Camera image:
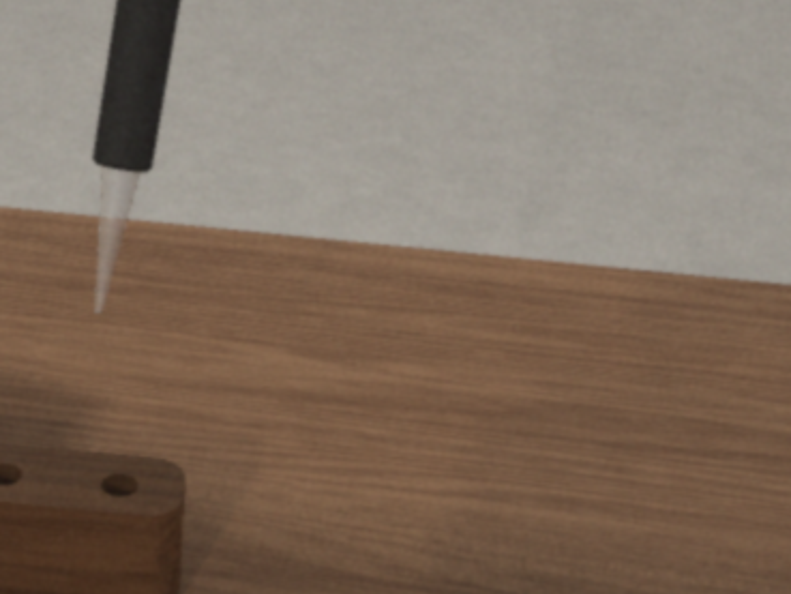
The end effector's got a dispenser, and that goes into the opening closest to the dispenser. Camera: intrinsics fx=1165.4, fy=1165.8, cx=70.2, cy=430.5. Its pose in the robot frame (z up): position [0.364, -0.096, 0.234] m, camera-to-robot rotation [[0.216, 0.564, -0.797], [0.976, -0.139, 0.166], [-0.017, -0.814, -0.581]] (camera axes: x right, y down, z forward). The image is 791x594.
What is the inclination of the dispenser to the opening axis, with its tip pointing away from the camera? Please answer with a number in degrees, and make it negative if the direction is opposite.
-17.0

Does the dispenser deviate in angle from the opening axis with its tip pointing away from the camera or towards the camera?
Towards

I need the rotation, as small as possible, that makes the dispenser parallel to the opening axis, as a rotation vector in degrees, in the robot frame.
[13, 14, 0]

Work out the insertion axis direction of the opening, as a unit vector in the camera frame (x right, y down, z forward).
[0.02, 0.81, 0.58]

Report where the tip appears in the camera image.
[98, 312]

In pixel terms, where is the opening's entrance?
[119, 485]

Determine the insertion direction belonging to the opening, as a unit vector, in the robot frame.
[0.00, 0.00, -1.00]

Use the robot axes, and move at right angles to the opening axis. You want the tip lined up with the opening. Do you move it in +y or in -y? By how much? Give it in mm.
5.5 mm +y

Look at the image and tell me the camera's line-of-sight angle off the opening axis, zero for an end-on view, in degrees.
51.8

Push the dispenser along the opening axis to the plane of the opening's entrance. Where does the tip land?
[99, 485]

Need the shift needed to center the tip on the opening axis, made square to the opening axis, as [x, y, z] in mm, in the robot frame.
[1.1, 5.5, 0.0]

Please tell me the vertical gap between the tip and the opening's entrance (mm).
53.9

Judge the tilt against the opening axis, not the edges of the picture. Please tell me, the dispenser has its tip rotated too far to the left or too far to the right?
Too far to the left.

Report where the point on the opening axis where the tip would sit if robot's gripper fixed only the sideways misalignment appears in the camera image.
[121, 311]
